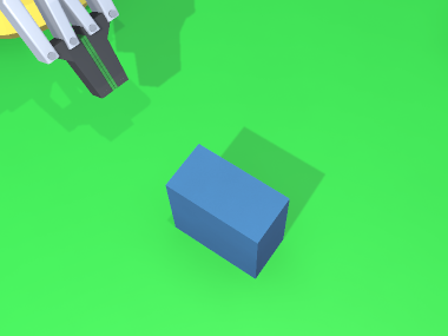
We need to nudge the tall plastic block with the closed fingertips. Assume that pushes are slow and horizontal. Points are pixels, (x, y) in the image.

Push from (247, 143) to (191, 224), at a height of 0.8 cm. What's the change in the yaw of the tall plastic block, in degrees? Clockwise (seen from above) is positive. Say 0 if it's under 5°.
-52
